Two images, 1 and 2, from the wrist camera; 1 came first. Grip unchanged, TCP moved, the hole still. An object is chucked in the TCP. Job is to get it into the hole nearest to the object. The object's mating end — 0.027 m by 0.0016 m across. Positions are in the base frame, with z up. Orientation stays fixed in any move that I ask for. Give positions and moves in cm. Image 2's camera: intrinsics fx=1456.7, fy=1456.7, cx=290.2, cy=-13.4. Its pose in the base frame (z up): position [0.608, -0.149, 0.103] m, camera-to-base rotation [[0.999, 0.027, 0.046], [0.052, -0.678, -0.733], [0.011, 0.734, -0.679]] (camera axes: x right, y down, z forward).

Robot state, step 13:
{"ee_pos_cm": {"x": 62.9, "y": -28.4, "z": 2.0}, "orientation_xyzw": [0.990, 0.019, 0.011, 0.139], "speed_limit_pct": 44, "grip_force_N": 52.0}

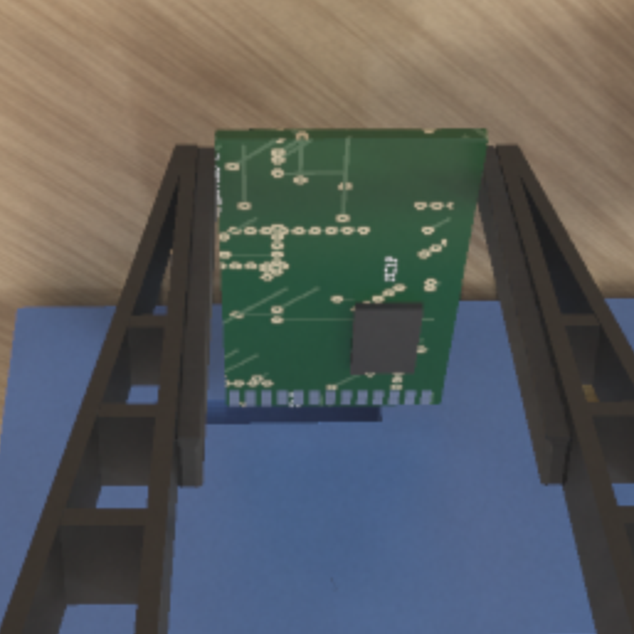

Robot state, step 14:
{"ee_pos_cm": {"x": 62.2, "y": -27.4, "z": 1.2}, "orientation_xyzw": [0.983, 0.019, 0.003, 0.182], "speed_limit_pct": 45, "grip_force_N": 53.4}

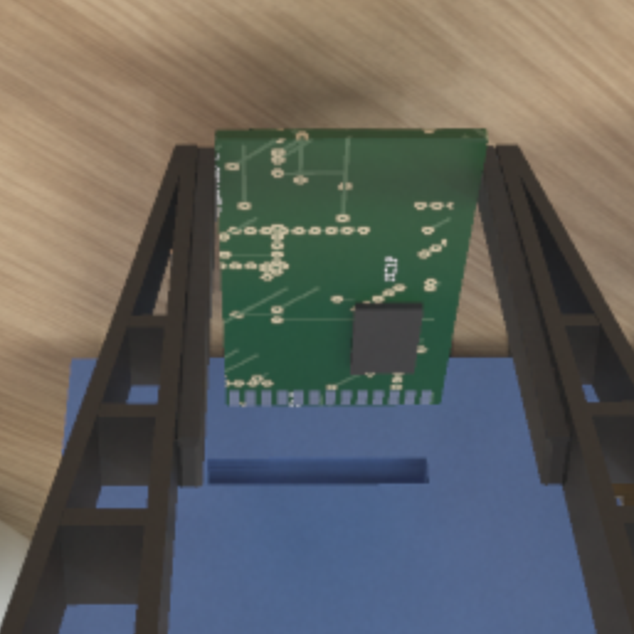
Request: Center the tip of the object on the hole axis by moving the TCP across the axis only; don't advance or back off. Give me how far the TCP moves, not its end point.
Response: {"x": -0.2, "y": 0.0, "z": 0.4}
